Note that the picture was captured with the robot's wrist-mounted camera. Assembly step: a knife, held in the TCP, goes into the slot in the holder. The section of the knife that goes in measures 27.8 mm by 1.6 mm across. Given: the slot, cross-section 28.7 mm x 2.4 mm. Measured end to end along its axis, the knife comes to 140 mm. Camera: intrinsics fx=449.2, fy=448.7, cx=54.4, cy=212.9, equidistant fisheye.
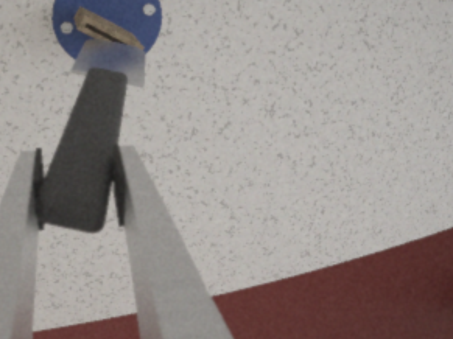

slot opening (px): (111, 38)
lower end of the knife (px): (116, 43)
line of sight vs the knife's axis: 15°
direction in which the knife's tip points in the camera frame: [0.19, -0.59, 0.79]
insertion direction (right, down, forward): [-0.01, -0.56, 0.83]
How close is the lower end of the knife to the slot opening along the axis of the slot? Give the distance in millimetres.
Can't tell exactly when looking along the axis: roughly 3 to 27 mm. A look from the side would help.
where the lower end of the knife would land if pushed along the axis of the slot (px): (114, 40)
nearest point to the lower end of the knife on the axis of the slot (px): (113, 41)
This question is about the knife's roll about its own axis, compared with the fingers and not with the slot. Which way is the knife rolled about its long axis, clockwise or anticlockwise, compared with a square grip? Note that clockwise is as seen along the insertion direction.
clockwise
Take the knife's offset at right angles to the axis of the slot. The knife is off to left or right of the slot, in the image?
Right
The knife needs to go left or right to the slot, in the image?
Left
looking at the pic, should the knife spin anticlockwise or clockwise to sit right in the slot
clockwise
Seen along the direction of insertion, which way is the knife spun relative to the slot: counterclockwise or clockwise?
It's spun counterclockwise.
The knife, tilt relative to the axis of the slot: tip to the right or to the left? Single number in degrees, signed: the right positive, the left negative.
11
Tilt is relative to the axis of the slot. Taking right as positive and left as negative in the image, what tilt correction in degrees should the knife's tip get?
-11°
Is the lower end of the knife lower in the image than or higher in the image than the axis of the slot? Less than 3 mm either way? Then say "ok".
ok
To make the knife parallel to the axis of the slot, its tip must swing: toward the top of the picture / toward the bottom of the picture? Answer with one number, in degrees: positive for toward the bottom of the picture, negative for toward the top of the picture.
3
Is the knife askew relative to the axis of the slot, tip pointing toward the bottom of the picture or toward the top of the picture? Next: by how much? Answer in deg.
up, 3°
